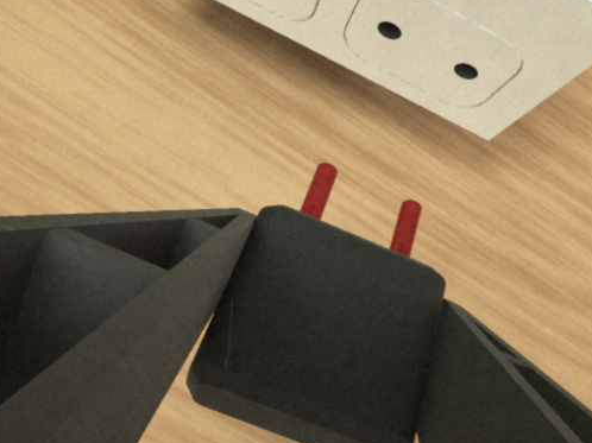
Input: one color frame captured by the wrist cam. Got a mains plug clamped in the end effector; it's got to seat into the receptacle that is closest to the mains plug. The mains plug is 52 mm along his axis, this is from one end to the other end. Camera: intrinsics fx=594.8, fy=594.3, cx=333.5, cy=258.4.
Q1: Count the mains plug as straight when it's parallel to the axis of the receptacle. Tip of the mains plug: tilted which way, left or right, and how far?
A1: 3° to the left

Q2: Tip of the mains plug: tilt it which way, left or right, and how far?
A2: 3° to the right

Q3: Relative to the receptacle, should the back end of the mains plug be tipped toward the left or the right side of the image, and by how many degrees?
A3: Toward the left side, 3 degrees

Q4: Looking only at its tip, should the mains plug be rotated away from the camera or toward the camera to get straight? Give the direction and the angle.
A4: Toward the camera, 18°

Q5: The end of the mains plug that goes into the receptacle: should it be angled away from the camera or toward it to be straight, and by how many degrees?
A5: Toward the camera, 18°

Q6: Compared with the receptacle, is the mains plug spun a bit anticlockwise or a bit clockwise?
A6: anticlockwise

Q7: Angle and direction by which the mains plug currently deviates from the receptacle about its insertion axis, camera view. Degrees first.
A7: 3° counterclockwise

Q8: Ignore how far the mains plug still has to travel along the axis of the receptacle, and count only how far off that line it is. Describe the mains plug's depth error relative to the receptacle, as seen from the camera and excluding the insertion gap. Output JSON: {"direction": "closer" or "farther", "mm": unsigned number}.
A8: {"direction": "farther", "mm": 1.9}

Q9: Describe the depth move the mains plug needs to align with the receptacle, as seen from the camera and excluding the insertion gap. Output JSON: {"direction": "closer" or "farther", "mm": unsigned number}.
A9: {"direction": "closer", "mm": 1.9}
